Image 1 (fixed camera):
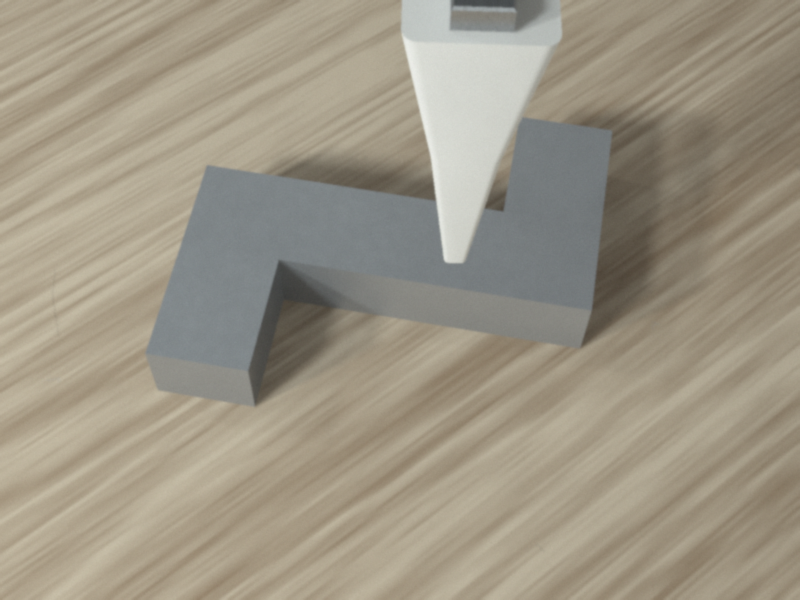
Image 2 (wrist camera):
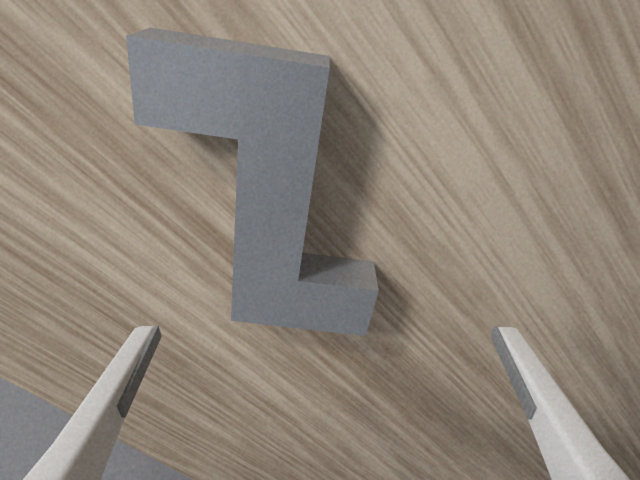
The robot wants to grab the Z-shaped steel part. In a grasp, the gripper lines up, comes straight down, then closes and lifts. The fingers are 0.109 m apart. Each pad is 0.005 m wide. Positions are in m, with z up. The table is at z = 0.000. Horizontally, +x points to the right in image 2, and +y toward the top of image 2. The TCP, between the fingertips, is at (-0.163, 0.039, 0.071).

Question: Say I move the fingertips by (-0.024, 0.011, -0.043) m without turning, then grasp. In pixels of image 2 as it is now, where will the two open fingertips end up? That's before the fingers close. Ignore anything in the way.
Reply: (131, 232) and (401, 232)

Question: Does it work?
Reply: No
